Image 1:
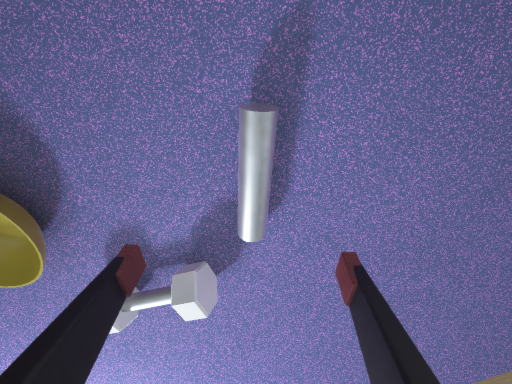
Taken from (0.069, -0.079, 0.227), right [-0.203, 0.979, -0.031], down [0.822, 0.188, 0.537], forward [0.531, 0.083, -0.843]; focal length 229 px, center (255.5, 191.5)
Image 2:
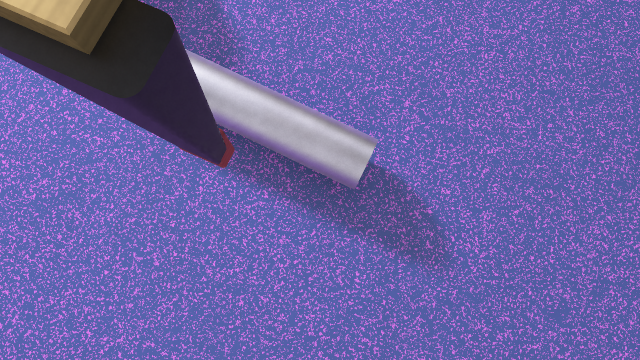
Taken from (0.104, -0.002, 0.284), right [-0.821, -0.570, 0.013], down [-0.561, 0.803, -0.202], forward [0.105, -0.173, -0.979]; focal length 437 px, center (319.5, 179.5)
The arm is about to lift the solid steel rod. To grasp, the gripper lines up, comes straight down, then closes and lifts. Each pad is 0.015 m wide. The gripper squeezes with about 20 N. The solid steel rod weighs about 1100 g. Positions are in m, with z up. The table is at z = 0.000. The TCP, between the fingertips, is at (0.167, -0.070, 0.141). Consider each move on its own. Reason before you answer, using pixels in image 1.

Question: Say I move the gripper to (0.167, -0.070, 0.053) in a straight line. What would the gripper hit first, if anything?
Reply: Path of the gripper's tip: (239, 259) to (249, 179)
Height above the table: 0.141 m to 0.053 m
Nothing is in the way.
Answer: Nothing

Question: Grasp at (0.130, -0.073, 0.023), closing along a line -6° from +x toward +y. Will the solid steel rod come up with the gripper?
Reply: Open fingertips: (240, 175) and (276, 60)
Their height above the table: 0.023 m
Way in: a finger hits the solid steel rod at (247, 184).
Answer: No

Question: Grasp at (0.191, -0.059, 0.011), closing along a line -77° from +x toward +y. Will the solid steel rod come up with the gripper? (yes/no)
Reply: Open fingertips: (208, 181) and (306, 180)
Their height above the table: 0.011 m
Way in: clear.
The fingers overlap it by 0.024 m from their tips.
Width at the pads: 0.035 m
Once gripped, the pads press on it head-on.
Weight: about 1100 g
Center of mass: (254, 179), 0.005 m horizontally from the middle of where it's gripped
The pads can hold that.
Answer: yes

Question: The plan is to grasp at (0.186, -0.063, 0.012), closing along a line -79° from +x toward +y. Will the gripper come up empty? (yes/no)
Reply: Open fingertips: (205, 175) and (305, 177)
Their height above the table: 0.012 m
Way in: clear.
The fingers overlap it by 0.023 m from their tips.
Width at the pads: 0.034 m
Once gripped, the pads press on it head-on.
Weight: about 1100 g
Center of mass: (254, 179), 0.001 m horizontally from the middle of where it's gripped
The pads can hold that.
Answer: no

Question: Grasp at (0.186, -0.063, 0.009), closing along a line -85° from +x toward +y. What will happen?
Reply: Open fingertips: (205, 169) and (303, 181)
Their height above the table: 0.009 m
Way in: clear.
The fingers overlap it by 0.026 m from their tips.
Width at the pads: 0.035 m
Once gripped, the pads press on it head-on.
Weight: about 1100 g
Center of mass: (254, 179), 0.000 m horizontally from the middle of where it's gripped
The pads can hold that.
Answer: It's held firmly, and lifts cleanly.
